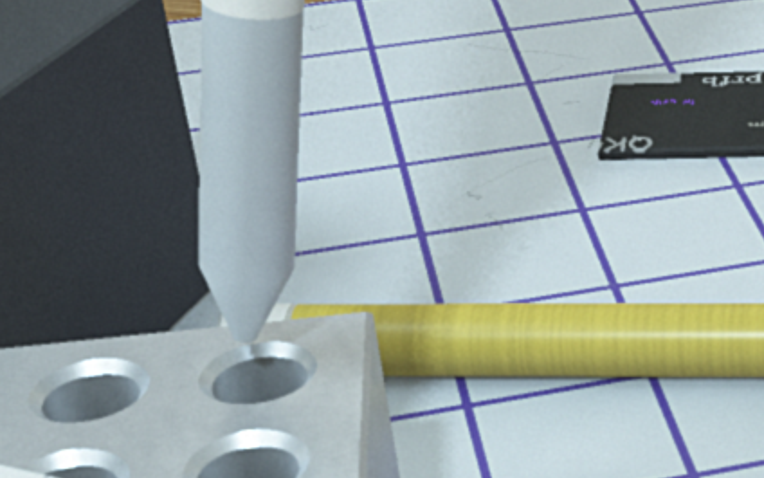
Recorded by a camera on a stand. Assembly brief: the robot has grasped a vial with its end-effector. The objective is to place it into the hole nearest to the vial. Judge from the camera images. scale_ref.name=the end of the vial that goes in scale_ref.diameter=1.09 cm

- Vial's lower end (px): [245, 337]
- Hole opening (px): [258, 372]
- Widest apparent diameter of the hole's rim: 98 px
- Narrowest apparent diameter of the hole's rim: 48 px
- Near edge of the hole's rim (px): [263, 396]
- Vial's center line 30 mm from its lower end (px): [250, 102]
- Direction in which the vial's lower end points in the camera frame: [-0.15, 0.87, 0.47]
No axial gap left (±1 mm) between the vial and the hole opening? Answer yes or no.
No
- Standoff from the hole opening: 4.7 mm
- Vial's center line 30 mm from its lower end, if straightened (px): [197, 107]
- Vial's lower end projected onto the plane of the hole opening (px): [252, 370]
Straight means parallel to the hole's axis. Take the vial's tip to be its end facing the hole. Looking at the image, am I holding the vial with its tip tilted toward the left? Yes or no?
Yes
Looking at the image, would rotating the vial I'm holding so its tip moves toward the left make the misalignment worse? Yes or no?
Yes
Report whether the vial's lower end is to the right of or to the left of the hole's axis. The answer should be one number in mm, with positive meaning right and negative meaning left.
-0.6
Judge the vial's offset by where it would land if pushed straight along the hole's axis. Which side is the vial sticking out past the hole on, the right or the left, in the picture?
left
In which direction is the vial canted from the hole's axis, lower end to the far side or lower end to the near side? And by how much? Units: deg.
Near side, 1°
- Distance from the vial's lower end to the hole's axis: 0.9 mm
